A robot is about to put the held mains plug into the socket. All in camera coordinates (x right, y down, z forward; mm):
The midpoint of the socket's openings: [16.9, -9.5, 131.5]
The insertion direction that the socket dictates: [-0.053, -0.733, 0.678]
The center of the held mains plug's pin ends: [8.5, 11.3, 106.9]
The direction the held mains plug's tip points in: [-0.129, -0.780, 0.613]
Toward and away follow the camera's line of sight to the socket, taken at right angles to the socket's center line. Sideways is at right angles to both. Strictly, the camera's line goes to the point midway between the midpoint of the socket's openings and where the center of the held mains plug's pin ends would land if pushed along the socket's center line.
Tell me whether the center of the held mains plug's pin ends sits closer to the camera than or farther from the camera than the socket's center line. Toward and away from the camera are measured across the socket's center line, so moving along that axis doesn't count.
closer

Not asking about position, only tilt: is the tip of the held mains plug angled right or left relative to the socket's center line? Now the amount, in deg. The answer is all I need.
left, 3°

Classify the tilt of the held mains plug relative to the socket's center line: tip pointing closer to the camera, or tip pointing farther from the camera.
closer

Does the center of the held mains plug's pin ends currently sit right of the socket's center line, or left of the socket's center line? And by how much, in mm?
left, 9.1 mm
